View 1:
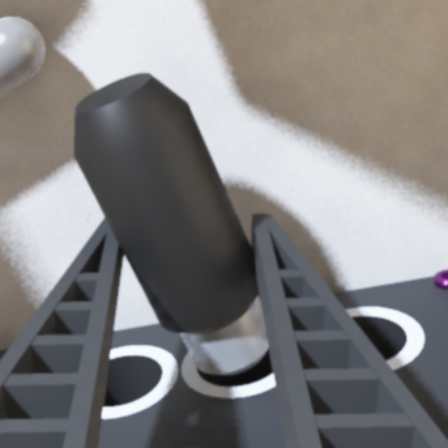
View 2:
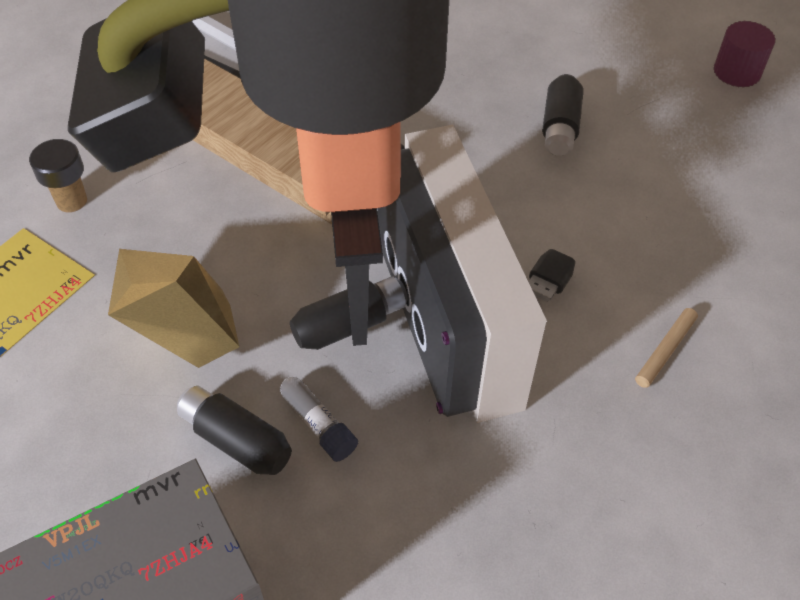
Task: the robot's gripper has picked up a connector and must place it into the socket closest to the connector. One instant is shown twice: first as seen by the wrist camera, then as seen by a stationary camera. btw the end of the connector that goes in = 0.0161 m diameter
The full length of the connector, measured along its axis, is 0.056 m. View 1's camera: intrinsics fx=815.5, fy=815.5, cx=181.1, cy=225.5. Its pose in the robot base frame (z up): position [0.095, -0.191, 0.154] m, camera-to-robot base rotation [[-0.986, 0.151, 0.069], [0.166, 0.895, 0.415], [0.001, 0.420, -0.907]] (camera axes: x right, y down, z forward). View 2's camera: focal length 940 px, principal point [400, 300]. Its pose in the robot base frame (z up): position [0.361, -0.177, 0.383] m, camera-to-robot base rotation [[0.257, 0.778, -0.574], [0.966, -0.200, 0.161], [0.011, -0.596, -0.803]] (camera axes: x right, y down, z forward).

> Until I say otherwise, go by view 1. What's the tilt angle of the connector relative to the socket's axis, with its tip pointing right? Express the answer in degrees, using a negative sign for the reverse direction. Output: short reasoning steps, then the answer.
Tip at [238, 355]
50 mm back along its center line: [128, 123]
If it were straight, that would be at [187, 105]
The difference has a component of 62.2 px left
At about 6.04 px/mm, that's 62.2 / 6.04 = 10.3 mm
Its rear end leans asin(10.3 / 50) = 12° that way, so its tip points right
Answer: 12
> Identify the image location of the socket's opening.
[239, 360]
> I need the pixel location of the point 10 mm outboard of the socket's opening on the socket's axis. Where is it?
[230, 315]
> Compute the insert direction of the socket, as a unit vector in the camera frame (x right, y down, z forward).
[0.20, 0.89, 0.41]
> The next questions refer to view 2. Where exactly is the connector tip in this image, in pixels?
[402, 290]
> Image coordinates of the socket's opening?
[404, 289]
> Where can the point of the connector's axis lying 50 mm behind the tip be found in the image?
[307, 329]
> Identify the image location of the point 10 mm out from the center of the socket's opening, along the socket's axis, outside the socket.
[384, 294]
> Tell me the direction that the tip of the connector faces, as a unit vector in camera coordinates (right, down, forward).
[0.88, -0.37, 0.30]
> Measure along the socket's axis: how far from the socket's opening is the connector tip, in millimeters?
1.3 mm
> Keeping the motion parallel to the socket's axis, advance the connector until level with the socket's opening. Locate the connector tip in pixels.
[404, 289]
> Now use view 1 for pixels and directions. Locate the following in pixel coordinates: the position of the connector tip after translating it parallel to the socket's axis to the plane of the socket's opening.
[239, 360]
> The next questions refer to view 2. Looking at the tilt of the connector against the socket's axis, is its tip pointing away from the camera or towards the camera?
Away
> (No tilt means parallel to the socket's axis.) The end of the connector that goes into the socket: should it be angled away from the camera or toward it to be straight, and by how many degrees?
Toward the camera, 7°
